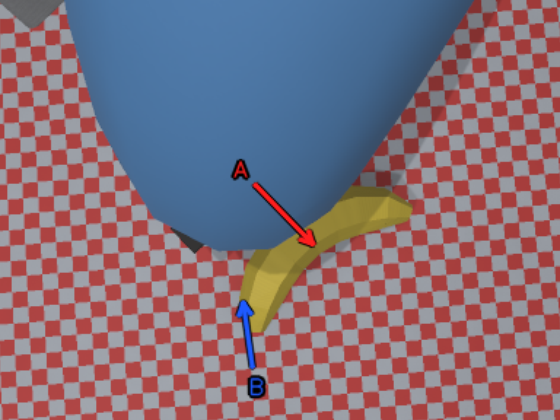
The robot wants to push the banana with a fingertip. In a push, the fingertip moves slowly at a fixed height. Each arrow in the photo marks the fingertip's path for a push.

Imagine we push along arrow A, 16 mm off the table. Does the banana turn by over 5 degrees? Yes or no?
No
